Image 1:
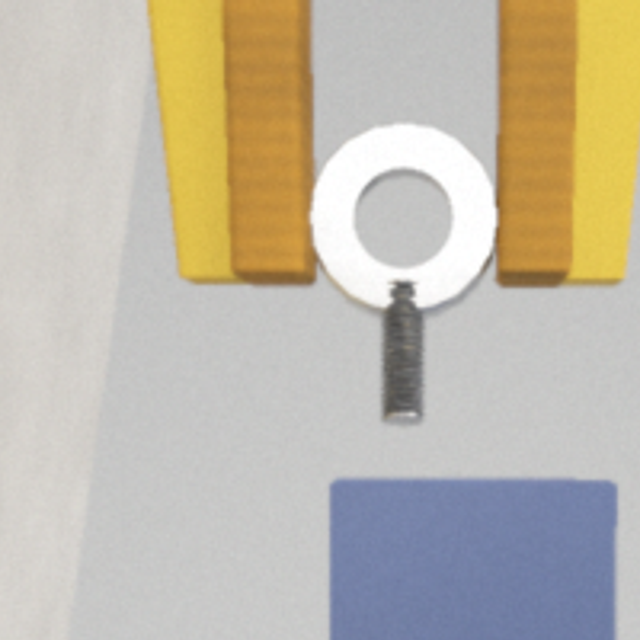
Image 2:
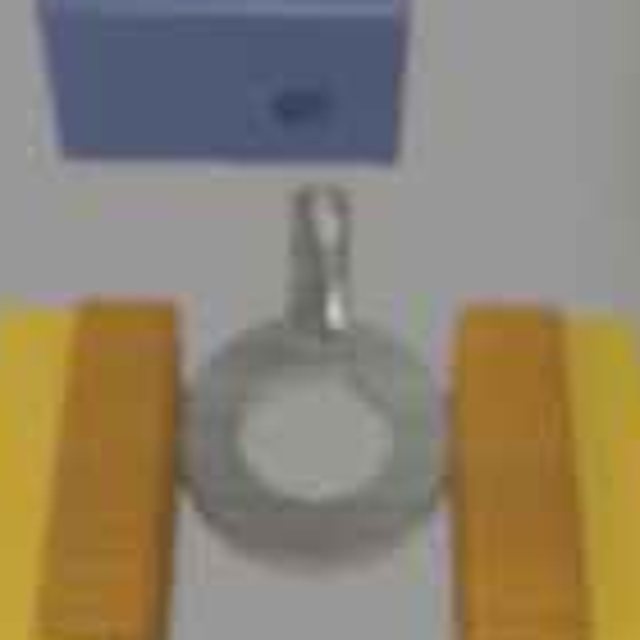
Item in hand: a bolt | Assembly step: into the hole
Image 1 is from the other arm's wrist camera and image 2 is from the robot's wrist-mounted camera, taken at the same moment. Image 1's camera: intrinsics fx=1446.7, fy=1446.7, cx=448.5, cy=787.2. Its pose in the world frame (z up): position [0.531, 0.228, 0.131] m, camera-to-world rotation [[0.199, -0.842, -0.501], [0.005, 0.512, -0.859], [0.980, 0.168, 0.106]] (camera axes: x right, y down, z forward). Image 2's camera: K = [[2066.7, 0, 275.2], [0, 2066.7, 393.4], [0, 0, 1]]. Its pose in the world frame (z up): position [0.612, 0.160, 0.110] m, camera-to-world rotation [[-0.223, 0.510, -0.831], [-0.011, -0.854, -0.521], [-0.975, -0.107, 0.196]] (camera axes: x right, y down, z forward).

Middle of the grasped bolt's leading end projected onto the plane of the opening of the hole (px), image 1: (402, 500)
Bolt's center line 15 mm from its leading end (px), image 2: (316, 401)
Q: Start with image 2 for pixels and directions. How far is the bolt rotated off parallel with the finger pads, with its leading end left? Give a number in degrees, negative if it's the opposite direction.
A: 0
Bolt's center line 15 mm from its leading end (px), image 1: (403, 253)
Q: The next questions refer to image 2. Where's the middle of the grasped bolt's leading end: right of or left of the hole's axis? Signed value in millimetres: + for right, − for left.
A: 1.1
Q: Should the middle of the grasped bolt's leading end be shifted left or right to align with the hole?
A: Left
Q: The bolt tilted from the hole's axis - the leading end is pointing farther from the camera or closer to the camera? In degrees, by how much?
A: 0°
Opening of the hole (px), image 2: (305, 109)
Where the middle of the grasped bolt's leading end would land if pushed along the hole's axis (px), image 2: (321, 109)
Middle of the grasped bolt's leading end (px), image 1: (402, 421)
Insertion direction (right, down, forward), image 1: [-0.01, 1.00, 0.01]
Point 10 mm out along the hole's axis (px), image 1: (414, 388)
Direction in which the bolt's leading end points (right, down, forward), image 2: [0.02, -0.88, 0.48]
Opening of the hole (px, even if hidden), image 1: (414, 500)
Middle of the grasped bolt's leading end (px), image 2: (319, 198)
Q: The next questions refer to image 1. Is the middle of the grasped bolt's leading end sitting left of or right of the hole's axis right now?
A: Left
